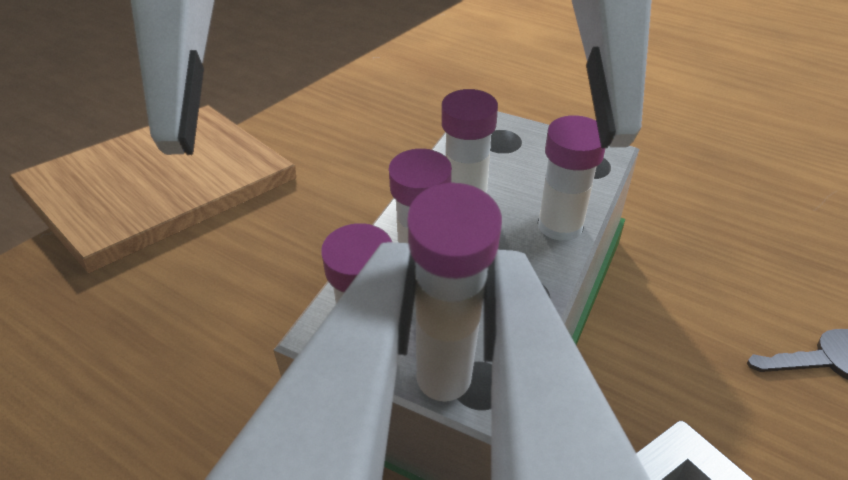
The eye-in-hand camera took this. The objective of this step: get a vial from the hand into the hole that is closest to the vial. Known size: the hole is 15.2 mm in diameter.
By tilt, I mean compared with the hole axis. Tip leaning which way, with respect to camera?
Away from the camera.
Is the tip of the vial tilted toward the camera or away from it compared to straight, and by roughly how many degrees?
Away from the camera, 7.6°
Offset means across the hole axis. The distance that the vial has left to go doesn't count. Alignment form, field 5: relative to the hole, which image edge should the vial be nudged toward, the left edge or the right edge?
Right edge
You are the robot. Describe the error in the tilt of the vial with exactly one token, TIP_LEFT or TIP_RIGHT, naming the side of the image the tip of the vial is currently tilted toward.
TIP_LEFT
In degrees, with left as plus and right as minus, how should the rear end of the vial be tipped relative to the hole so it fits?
+1.7°
